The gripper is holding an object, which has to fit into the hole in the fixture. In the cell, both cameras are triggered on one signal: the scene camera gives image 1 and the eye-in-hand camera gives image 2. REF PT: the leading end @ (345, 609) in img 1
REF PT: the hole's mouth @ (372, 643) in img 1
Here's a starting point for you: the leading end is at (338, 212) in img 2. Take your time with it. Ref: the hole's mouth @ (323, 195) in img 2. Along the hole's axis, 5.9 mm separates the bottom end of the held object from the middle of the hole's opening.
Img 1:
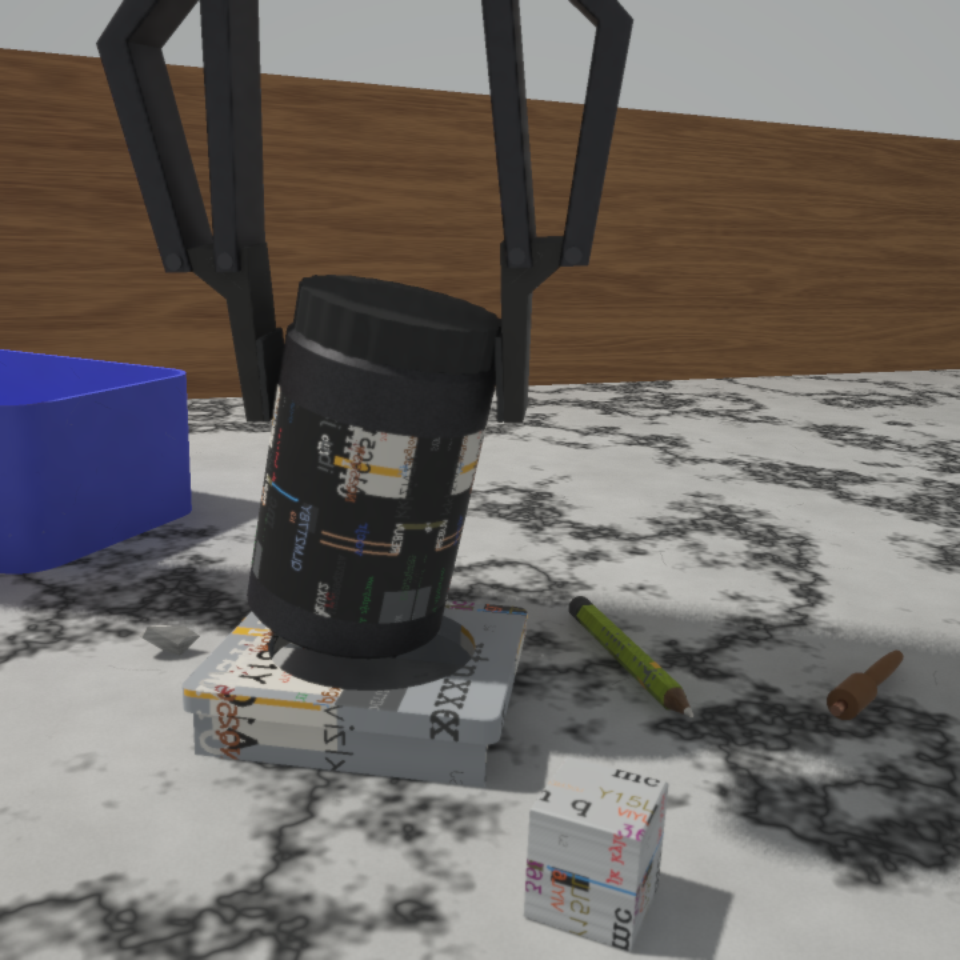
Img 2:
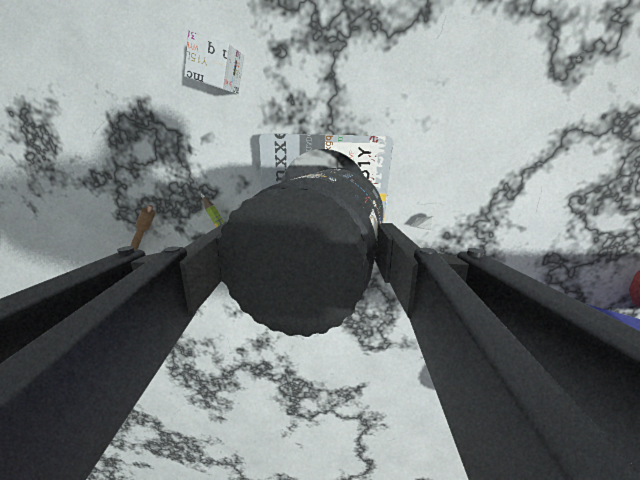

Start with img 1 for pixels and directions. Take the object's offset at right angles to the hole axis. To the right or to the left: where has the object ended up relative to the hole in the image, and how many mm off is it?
To the left, 8.9 mm
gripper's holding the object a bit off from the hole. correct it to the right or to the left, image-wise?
to the right
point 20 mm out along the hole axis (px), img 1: (373, 583)
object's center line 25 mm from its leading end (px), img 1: (358, 540)
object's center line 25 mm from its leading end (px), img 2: (331, 221)
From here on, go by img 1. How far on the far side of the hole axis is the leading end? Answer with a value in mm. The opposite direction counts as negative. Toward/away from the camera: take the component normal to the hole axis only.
13.4
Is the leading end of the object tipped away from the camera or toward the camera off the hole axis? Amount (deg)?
6 degrees away
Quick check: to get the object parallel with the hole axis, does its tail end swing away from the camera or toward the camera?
away
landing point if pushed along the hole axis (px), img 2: (339, 210)
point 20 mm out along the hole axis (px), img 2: (321, 202)
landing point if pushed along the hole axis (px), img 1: (345, 626)
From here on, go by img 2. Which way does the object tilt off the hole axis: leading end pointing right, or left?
right
